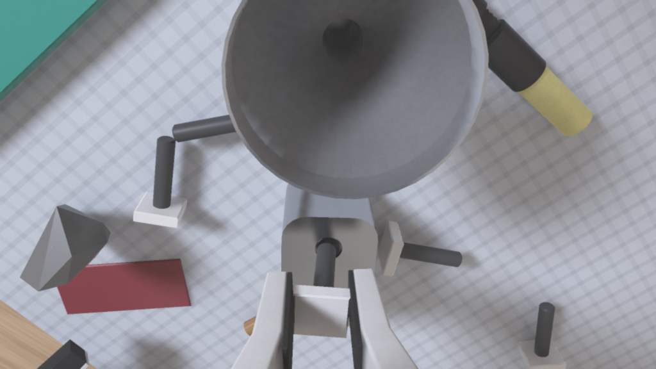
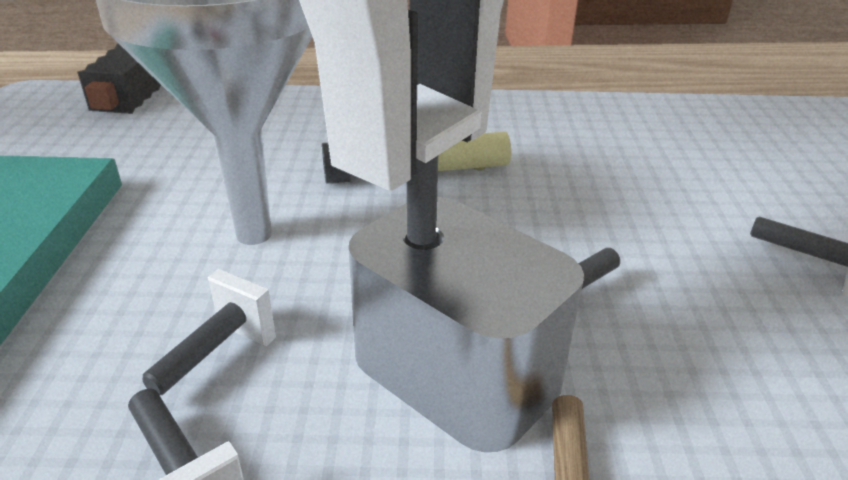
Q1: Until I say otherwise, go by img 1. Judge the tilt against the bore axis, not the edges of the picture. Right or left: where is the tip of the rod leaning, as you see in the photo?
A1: right

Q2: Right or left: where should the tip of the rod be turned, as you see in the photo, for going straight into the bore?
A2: left

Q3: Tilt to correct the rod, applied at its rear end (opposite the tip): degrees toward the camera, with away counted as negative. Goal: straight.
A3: 3°

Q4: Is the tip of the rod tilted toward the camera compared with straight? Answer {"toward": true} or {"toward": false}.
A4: {"toward": true}

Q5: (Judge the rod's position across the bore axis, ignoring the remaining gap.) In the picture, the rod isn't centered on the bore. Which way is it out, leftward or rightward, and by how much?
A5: Leftward, 0.7 mm

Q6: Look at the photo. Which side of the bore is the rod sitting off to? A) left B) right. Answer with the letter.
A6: A

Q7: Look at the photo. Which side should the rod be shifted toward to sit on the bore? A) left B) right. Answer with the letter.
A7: B
